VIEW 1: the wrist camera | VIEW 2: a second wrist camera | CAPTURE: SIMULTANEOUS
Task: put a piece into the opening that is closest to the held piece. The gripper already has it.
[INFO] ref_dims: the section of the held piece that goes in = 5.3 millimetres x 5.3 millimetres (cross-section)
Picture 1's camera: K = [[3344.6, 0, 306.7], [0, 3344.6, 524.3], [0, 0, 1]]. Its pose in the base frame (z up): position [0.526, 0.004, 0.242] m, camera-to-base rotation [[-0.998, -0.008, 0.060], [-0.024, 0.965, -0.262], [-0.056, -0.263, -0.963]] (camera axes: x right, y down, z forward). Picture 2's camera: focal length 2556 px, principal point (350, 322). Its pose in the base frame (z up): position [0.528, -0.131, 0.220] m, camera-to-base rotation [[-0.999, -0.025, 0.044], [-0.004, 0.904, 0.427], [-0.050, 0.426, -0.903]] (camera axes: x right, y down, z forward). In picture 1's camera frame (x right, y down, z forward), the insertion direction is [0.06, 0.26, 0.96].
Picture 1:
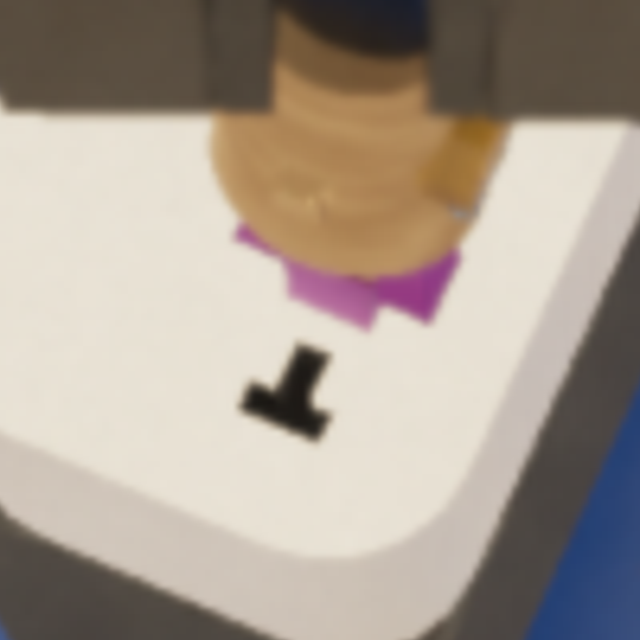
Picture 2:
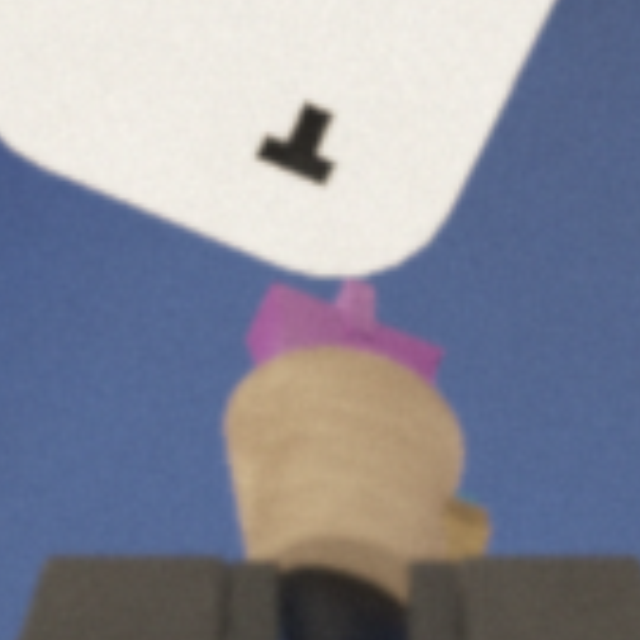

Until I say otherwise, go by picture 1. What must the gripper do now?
Swing the piece's tail end 3 degrees left, pivoting on its tip. Shift the piece 4.0 mm left and 2.7 mm away from the camera. Then slide it straight in.

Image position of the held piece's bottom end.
(346, 276)

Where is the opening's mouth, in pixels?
(296, 387)

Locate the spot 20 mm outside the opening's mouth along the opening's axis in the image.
(276, 283)

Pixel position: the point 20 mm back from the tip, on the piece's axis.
(349, 144)

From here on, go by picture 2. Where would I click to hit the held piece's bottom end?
(345, 313)

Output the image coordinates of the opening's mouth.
(304, 140)

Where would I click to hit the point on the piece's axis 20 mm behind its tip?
(344, 456)

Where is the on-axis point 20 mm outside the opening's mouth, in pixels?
(285, 245)

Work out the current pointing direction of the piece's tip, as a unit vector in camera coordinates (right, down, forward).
[0.00, -0.43, 0.90]

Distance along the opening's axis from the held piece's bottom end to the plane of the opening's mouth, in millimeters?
26.6 mm

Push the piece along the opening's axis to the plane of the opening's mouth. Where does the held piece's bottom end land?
(363, 165)

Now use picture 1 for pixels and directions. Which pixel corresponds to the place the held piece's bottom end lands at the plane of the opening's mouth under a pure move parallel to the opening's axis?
(365, 416)
